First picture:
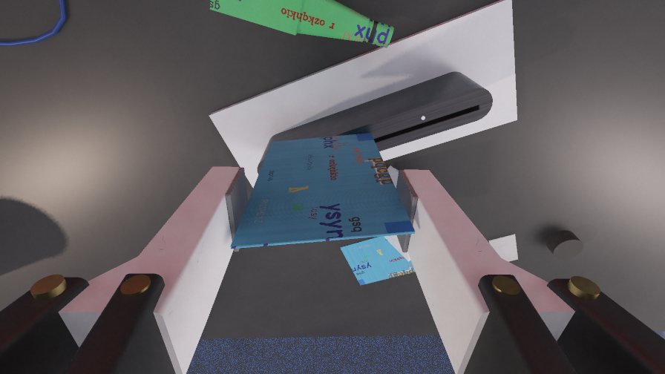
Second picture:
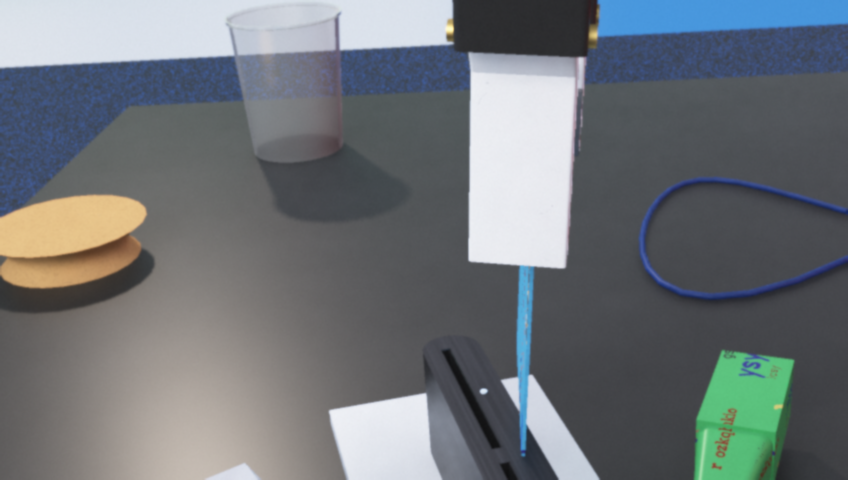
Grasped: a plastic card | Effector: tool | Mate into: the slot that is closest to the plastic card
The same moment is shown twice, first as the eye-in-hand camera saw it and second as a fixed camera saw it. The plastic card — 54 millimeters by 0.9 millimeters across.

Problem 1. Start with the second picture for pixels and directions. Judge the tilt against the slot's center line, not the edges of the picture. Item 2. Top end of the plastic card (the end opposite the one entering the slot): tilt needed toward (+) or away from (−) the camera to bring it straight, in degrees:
-3.4°
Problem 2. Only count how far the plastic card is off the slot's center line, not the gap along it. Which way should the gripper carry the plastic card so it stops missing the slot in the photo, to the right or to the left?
It should carry it to the left.
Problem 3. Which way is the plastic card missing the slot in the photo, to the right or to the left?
It's missing it to the right.
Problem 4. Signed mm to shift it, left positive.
14.2 mm
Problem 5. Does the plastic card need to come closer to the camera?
No.
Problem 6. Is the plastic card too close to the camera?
Yes.
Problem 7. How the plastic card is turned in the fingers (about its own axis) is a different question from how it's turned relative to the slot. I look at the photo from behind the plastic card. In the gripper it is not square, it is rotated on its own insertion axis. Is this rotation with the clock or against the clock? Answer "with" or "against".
against
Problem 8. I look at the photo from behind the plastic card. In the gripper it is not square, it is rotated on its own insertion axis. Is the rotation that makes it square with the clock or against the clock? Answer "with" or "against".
with
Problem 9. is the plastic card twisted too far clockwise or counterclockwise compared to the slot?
clockwise
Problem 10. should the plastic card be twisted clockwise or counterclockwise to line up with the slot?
counterclockwise
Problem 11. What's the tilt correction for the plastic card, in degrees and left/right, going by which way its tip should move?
3.8° right
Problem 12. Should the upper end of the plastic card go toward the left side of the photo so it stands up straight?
Yes
